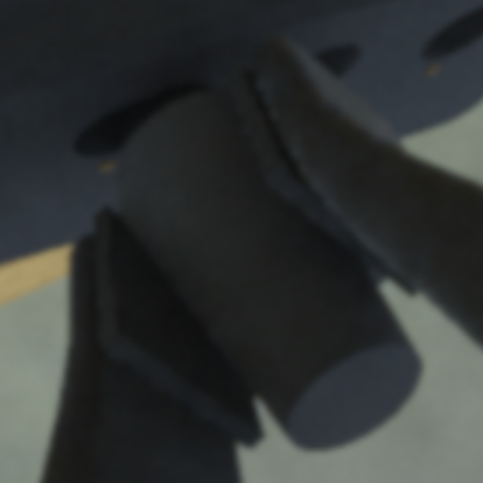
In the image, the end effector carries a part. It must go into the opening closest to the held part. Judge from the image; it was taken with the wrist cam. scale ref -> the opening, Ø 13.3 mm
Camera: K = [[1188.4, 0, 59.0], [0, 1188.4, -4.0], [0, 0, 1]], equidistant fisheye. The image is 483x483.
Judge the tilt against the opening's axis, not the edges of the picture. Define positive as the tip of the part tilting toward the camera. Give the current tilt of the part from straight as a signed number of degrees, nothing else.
-27
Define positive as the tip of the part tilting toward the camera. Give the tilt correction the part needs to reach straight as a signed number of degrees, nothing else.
27
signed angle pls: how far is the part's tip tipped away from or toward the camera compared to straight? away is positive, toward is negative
+27°
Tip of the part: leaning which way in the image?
Left
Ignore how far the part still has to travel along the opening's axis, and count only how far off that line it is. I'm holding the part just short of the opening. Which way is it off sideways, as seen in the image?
Right.
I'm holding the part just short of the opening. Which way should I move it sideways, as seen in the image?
Left.
